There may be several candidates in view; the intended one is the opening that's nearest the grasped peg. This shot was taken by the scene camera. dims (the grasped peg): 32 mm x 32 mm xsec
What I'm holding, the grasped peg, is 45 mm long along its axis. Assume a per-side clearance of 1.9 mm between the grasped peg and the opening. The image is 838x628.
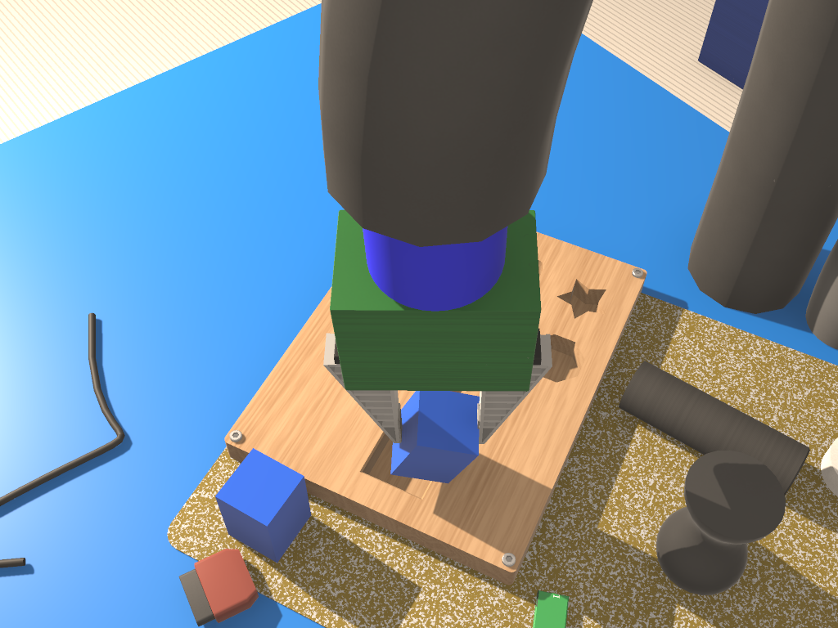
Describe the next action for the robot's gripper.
Swing the grasped peg's upper end 17° left and 9° away from the camera, pivoting on its lower end. Turn it 25° clockwise, as seen from its upper end. Move the grasped peg 8.0 mm left and 3.0 mm away from the camera. Then push it straight in.
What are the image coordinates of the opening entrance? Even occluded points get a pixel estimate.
[406, 457]
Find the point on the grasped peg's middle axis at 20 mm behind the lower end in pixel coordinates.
[433, 437]
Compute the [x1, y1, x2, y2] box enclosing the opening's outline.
[362, 420, 449, 497]
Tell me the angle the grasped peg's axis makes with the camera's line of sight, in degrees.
27
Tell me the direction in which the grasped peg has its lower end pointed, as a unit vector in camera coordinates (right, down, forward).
[-0.31, 0.46, 0.83]
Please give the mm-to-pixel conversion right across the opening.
1.8
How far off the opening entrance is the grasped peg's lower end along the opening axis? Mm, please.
13.4 mm
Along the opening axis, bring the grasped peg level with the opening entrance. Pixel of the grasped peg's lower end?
[420, 462]
